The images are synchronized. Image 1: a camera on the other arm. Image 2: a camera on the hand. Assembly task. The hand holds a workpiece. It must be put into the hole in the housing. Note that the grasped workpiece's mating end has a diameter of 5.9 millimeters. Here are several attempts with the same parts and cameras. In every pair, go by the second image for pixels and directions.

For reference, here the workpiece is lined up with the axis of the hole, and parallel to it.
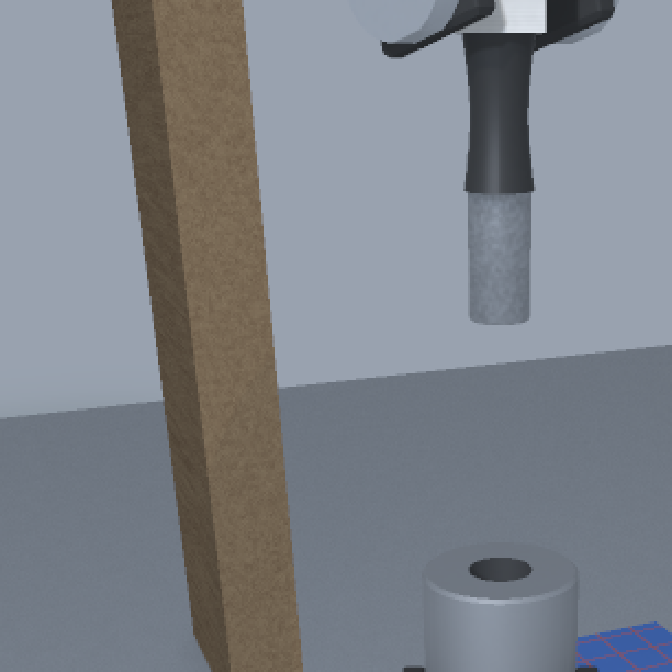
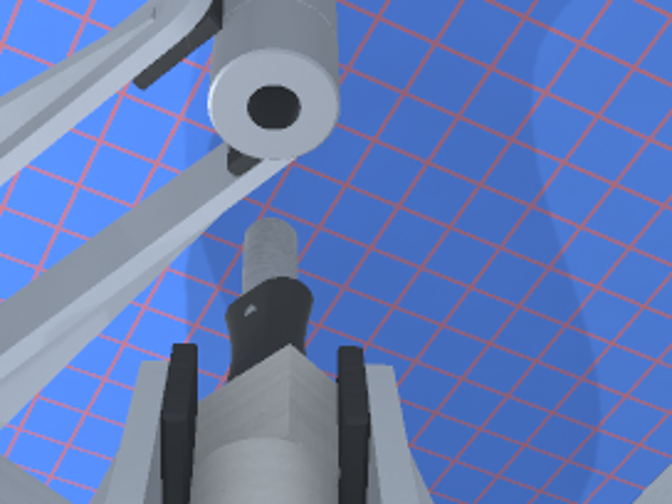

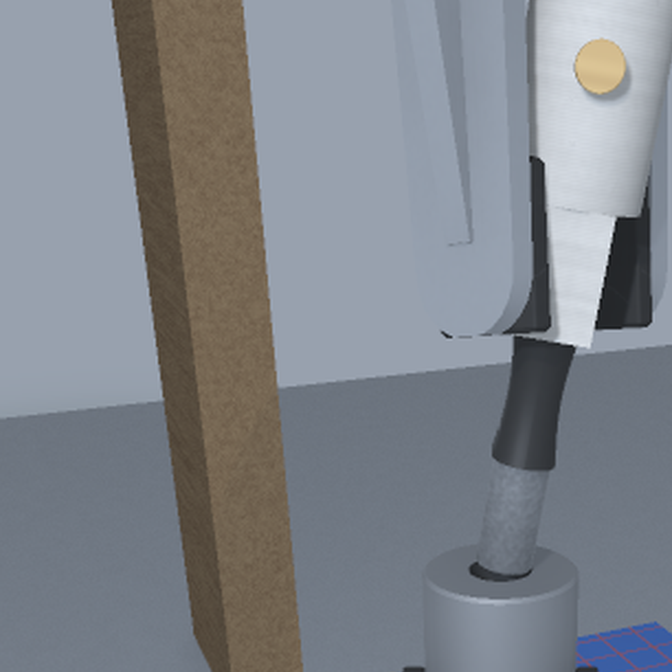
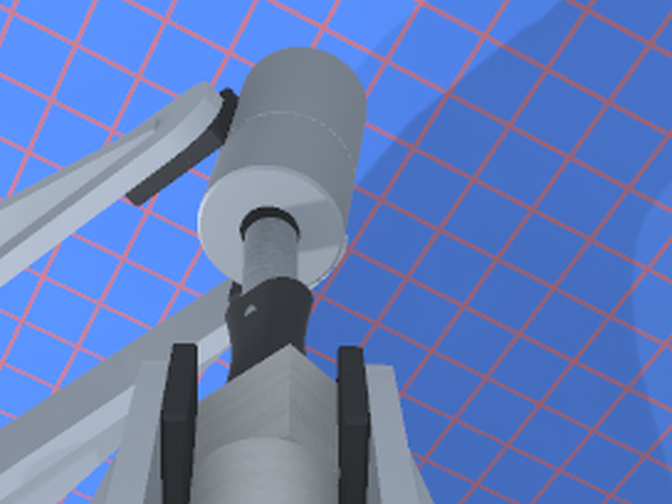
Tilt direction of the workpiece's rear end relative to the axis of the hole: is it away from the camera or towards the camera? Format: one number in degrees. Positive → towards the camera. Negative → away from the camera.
-5
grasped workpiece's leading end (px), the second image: (270, 237)
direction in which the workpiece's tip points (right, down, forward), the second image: [0.00, -0.66, 0.76]

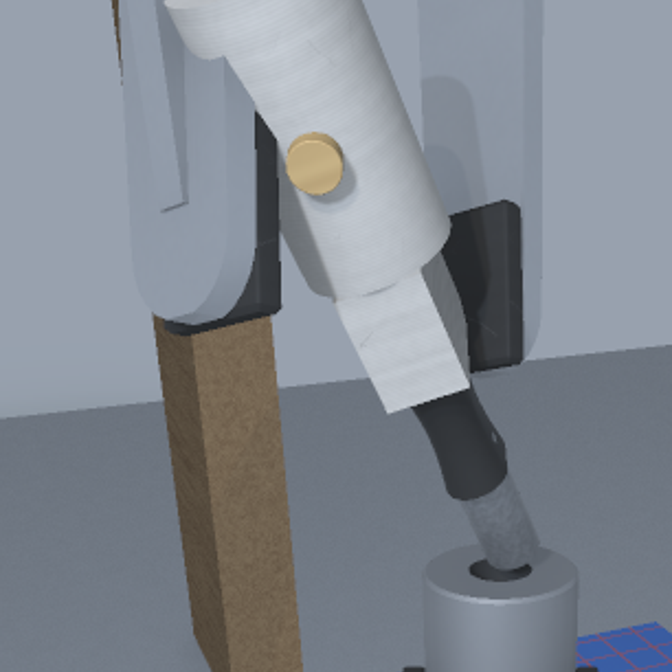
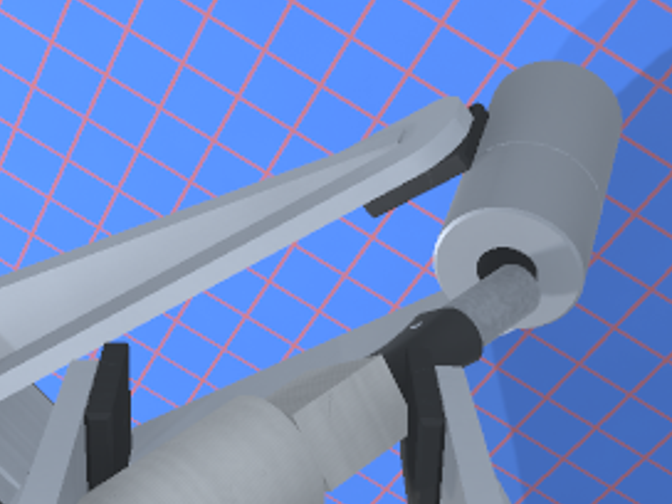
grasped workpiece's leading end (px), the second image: (519, 287)
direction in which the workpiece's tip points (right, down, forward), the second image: [0.71, -0.44, 0.56]
